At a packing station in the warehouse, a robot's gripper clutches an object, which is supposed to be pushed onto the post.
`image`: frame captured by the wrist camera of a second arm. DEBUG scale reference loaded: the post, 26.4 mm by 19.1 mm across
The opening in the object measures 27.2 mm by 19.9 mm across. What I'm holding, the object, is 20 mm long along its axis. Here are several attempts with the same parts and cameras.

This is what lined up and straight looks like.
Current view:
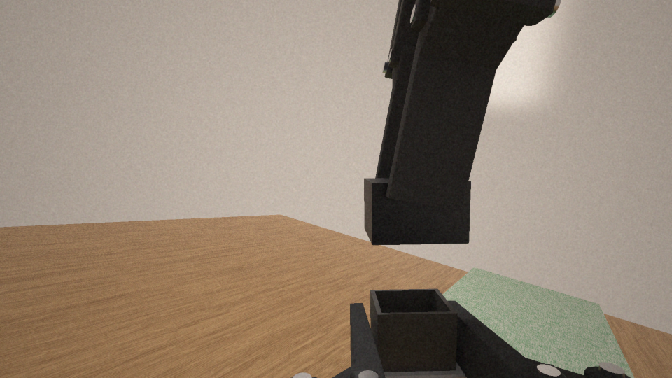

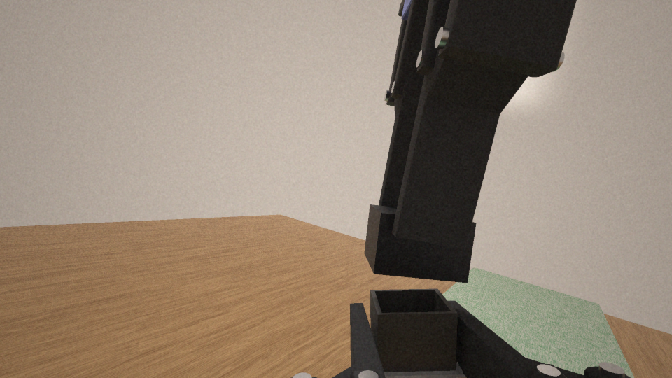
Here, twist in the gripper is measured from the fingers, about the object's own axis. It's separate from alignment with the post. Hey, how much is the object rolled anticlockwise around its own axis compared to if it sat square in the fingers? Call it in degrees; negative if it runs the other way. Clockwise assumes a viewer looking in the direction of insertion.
0

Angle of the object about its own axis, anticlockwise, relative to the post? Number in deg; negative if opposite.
1

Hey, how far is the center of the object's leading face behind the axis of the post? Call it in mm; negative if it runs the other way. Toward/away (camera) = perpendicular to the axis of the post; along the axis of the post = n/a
0.2

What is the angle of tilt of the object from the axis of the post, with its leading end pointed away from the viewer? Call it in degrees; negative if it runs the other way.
-4

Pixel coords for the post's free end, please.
[410, 300]

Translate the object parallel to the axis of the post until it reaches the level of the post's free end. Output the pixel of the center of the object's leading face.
[410, 300]

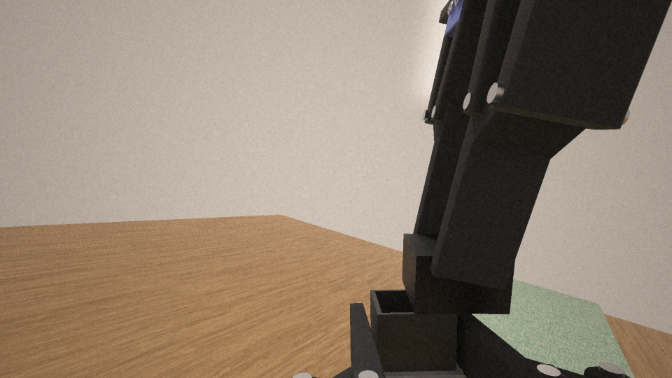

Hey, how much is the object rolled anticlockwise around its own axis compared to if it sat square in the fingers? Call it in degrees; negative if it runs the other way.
0

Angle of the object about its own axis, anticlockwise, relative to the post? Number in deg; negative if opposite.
-3

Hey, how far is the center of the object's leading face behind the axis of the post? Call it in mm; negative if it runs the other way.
5.4

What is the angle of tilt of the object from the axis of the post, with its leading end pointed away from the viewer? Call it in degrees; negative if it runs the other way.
4

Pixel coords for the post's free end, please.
[410, 300]

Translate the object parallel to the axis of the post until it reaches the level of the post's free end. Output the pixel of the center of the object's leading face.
[449, 298]
